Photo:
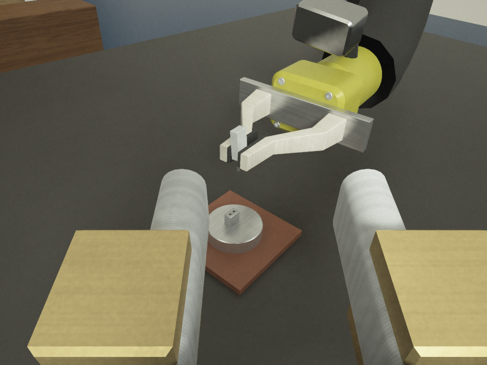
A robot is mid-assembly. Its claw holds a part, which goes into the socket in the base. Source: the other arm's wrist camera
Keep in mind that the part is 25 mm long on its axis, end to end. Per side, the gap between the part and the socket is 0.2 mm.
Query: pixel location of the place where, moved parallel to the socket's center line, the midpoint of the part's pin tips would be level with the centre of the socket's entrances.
(238, 215)

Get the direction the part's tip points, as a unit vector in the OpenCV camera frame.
[0.04, 0.84, 0.55]

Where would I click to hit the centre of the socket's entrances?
(232, 212)

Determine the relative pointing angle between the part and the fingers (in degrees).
90°

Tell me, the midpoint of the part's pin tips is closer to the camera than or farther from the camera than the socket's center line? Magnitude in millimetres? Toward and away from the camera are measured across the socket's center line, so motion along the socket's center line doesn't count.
Closer, 2.3 mm

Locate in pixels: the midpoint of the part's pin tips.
(240, 169)

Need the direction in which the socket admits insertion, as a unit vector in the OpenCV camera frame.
[-0.04, 0.80, 0.60]

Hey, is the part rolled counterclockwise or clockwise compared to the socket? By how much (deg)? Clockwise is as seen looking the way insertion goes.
Unclear from this view: probably between 25° clockwise and 21° counterclockwise. I'd look again from closer, or from another side.

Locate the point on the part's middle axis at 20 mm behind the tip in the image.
(238, 137)

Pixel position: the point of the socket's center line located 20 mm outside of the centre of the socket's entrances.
(232, 186)

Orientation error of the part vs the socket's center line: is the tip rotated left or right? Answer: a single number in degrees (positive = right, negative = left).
5

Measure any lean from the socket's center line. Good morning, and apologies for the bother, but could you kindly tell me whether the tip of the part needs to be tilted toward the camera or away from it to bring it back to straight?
Away

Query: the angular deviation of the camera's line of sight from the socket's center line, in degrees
48°
